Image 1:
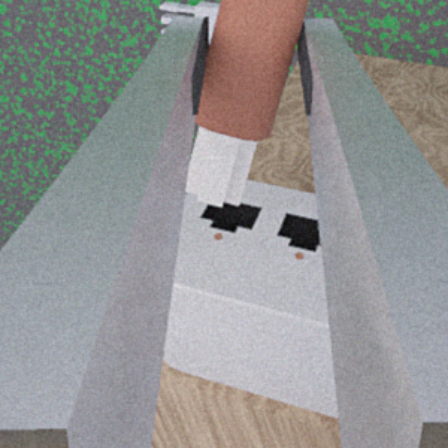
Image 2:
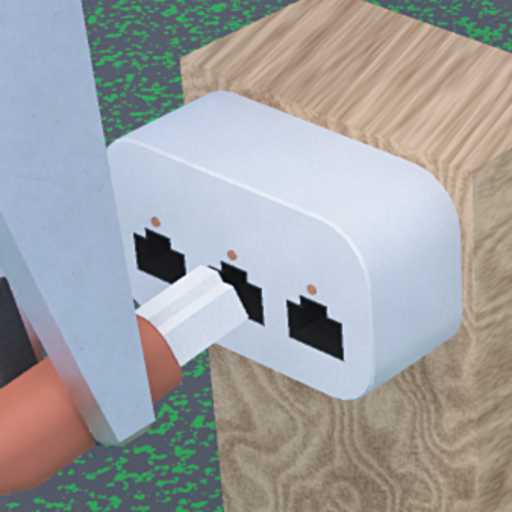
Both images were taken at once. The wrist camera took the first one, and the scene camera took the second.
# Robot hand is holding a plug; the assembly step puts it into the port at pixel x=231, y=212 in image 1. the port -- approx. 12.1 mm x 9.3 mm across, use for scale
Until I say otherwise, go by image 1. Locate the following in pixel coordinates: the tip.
(212, 191)

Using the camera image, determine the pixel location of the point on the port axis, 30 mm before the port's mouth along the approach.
(231, 103)

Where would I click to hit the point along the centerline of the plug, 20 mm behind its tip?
(237, 100)

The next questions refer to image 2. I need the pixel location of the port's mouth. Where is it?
(315, 330)

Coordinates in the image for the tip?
(223, 293)

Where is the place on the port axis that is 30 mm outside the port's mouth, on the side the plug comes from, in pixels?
(193, 407)

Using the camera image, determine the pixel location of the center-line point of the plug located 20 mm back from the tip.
(127, 361)

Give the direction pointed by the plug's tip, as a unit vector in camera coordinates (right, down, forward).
[0.69, -0.57, 0.46]

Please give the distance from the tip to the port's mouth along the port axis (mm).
19

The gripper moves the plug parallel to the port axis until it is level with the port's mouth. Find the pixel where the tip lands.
(301, 247)

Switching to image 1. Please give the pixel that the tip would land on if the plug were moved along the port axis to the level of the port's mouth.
(213, 264)

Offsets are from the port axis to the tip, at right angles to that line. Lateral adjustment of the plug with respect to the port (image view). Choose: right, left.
Right

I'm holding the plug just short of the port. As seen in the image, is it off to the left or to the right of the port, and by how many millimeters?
To the left, 4 mm

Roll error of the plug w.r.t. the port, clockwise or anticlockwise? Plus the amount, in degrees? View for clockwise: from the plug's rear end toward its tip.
14° anticlockwise

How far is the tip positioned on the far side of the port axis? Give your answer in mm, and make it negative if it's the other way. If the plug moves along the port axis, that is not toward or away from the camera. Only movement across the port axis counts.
-16

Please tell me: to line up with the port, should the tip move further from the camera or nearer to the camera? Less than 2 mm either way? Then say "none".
further

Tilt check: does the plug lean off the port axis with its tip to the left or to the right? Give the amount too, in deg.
15° left

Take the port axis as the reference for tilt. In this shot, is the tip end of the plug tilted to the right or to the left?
It's tilted to the left.

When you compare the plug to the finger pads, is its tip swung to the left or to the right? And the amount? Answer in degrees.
14° left

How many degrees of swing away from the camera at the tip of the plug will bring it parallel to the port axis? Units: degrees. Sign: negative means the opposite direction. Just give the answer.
+10

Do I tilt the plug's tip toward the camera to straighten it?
No.

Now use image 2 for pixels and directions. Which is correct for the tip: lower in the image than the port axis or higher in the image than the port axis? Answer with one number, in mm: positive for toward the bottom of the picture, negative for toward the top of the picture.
-14

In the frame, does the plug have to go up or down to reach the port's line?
It has to go down in the frame.
